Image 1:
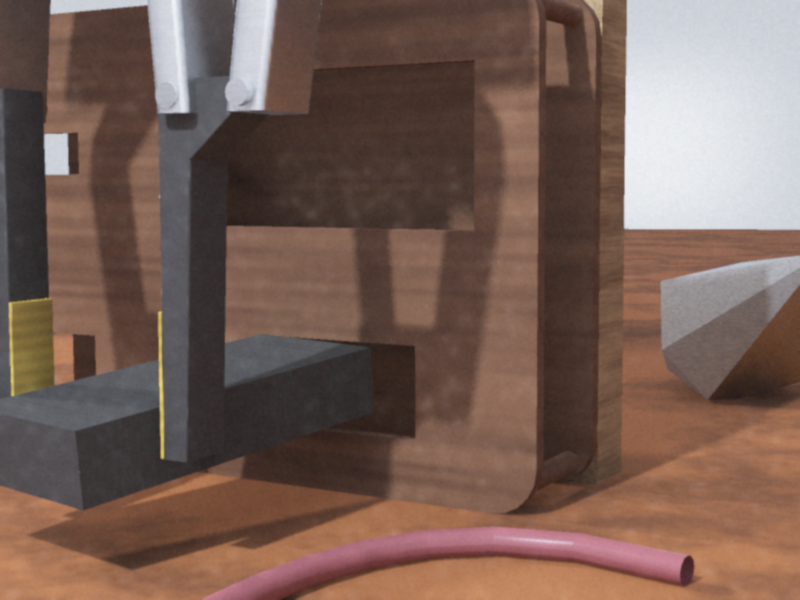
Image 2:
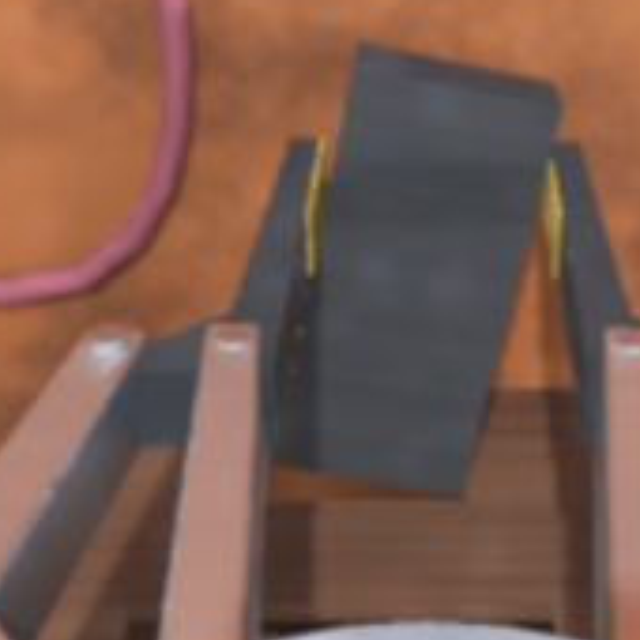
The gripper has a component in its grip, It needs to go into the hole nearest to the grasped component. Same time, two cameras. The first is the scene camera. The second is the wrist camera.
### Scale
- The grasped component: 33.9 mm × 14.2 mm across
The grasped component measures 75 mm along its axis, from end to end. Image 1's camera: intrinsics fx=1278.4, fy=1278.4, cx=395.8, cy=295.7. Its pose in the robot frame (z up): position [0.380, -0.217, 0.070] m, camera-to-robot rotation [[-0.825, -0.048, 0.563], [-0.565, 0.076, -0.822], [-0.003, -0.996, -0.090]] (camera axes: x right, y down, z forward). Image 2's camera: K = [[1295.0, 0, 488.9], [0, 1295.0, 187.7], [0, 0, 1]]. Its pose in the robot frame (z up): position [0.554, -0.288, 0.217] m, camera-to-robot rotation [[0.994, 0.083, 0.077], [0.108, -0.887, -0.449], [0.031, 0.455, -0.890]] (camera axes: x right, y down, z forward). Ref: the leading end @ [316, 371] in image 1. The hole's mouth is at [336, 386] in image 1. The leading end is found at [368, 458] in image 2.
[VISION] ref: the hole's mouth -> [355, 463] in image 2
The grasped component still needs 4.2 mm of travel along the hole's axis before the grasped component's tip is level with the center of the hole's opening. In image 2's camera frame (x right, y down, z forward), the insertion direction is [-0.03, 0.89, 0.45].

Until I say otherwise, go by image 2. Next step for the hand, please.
Tilt the component's back end 12° left and 5° toward the camera, pivoting on its leading end. Move the component 2.5 mm left and 3.9 mm away from the camera. Then push it straight in.
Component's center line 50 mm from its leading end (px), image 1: [135, 424]
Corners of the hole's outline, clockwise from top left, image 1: [263, 335], [415, 345], [415, 440], [264, 423]
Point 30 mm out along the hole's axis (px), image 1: [257, 406]
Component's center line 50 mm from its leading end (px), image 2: [426, 211]
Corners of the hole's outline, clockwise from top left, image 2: [253, 428], [463, 429], [465, 501], [238, 500]
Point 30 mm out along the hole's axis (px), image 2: [353, 328]
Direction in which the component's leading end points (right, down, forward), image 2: [-0.23, 0.91, 0.35]
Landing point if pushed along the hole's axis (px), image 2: [369, 476]
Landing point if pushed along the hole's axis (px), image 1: [326, 369]
